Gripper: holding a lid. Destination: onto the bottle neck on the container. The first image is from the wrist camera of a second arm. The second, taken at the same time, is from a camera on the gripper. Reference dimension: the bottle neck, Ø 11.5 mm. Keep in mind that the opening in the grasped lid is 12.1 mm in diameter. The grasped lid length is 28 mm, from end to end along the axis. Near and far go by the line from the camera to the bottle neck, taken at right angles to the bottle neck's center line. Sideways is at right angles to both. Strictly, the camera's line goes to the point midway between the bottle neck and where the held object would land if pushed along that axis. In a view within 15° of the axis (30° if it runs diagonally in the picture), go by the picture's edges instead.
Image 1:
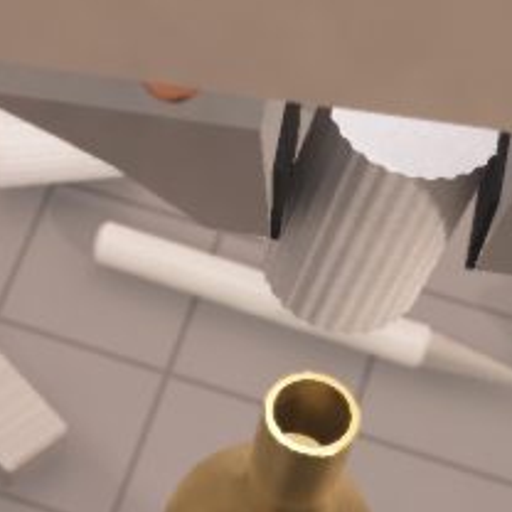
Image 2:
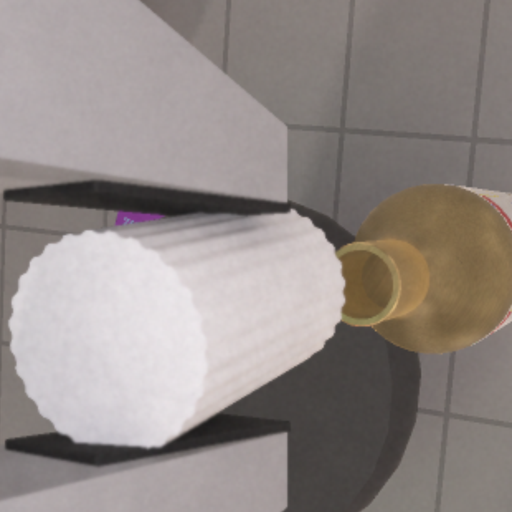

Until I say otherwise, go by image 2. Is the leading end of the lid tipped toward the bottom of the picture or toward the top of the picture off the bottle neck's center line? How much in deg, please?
5 degrees up

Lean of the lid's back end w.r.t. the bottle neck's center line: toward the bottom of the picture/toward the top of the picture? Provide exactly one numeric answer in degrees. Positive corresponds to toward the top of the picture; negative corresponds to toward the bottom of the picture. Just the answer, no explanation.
-5

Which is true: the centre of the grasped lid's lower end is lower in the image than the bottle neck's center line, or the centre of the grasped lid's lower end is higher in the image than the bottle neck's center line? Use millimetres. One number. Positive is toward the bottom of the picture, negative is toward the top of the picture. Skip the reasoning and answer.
-1.8

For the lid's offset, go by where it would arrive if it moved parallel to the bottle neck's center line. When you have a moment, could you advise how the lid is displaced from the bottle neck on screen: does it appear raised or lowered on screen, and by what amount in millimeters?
Raised, 1.8 mm

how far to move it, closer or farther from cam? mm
farther, 1.1 mm

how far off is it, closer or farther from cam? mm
closer, 1.1 mm
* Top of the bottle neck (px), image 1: (311, 413)
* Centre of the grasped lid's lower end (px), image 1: (340, 265)
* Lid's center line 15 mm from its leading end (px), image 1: (379, 185)
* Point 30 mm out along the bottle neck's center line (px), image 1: (357, 277)
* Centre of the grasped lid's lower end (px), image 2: (268, 286)
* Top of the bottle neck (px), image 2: (360, 284)
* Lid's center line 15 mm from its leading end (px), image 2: (195, 312)
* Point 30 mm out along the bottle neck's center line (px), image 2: (263, 305)
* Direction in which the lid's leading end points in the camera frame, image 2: [0.30, -0.18, 0.94]
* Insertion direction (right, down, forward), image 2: [0.30, -0.10, 0.95]
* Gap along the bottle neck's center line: 30.3 mm
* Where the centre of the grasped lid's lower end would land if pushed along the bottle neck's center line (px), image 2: (365, 270)
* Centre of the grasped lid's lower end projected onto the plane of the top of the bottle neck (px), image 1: (296, 404)
